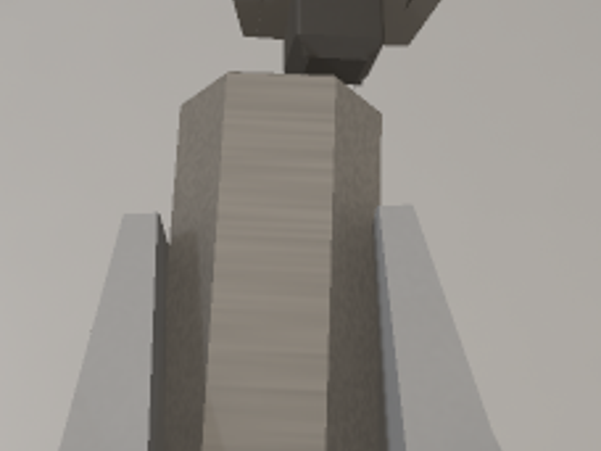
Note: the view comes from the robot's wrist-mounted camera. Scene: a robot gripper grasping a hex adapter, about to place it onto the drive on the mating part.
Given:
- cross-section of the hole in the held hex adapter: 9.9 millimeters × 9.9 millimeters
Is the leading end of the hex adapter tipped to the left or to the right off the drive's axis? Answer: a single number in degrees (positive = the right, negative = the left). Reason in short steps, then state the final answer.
Leading end at [280, 106]
30 mm back along its center line: [267, 401]
If it were straight, that would be at [282, 400]
The difference has a component of 15.9 px to the left
At about 10.6 px/mm, that's 15.9 / 10.6 = 1.5 mm
Its back end leans asin(1.5 / 30) = 3° that way, so its leading end points to the right
So: +3
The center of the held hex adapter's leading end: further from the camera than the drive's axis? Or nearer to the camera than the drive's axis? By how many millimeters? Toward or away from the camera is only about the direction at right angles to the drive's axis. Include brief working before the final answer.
Leading end at [280, 106], drive at [333, 71]
Gap along the axis ≈ 4.6 mm
Pushed straight on, it lands at [280, 67]
Its miss has a component of 4.7 px nearer to the camera
Scale that way ≈ 4.15 px/mm
Offset = 4.7 / 4.15 = 1.1 mm
So: nearer, 1.1 mm
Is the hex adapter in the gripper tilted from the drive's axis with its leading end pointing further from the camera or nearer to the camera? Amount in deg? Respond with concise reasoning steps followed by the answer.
If it were straight, the hex adapter would be seen about 66° from end-on
It's seen about 69° from end-on
Its back end leans 69 - 66 = 3° further from the camera, so its leading end points nearer to the camera
So: nearer, 3°
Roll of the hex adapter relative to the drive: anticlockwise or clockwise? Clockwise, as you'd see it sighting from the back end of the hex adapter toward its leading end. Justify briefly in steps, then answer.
Across its leading end, its midline runs from [186, 103] to [375, 110]
Matched to the drive, that would run from [186, 98] to [373, 115]
So it's rolled about 8° anticlockwise
So: anticlockwise
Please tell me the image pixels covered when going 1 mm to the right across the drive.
9.4
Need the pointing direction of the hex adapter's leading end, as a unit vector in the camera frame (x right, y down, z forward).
[0.05, -0.94, 0.32]
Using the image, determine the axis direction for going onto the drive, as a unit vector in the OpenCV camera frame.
[0.00, -0.93, 0.37]
